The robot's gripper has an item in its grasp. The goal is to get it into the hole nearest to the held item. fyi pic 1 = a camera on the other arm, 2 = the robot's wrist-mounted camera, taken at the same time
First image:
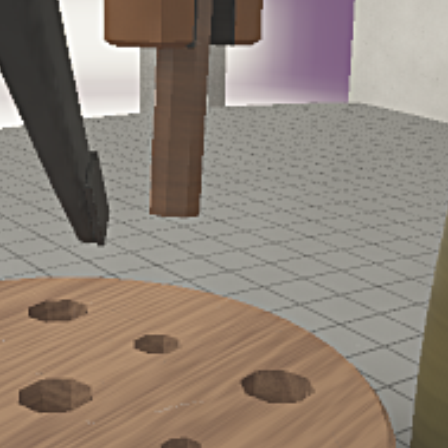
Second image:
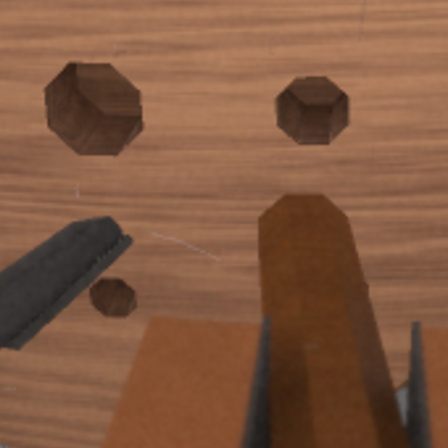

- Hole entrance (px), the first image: x=156, y=343
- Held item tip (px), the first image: x=174, y=213
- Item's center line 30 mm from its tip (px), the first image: x=181, y=70
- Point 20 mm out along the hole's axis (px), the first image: x=157, y=260
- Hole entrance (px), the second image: x=312, y=111
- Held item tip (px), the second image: x=303, y=233
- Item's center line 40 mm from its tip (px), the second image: x=332, y=423
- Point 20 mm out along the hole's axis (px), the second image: x=305, y=164
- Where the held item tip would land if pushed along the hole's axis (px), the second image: x=314, y=138
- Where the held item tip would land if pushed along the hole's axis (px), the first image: x=171, y=348
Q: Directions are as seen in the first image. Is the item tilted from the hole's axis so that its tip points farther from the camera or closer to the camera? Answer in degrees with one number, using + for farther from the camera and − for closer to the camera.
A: -6.4
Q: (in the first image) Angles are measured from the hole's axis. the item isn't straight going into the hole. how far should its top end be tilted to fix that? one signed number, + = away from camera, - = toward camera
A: -6.4°
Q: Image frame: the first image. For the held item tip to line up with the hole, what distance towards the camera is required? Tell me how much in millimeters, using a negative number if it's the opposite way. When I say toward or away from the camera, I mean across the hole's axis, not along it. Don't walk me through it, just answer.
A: -2.6
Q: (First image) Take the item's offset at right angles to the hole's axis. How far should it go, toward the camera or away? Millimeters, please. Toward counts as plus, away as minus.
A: -2.6 mm
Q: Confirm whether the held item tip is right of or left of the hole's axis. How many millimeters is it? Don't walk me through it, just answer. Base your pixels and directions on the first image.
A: Right, 3.3 mm
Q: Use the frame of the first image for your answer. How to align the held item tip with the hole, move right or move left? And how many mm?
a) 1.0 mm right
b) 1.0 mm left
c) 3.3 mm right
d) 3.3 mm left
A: d
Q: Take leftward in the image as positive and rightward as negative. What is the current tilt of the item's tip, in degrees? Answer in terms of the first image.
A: 2.1°
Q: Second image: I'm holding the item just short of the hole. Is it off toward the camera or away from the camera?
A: It's off away from the camera.
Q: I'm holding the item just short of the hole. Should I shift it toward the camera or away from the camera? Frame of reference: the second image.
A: I should shift it toward the camera.
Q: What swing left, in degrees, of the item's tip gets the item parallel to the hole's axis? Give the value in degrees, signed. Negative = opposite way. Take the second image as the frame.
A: -5.9
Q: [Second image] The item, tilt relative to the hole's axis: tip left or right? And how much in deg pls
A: Left, 5.9 degrees
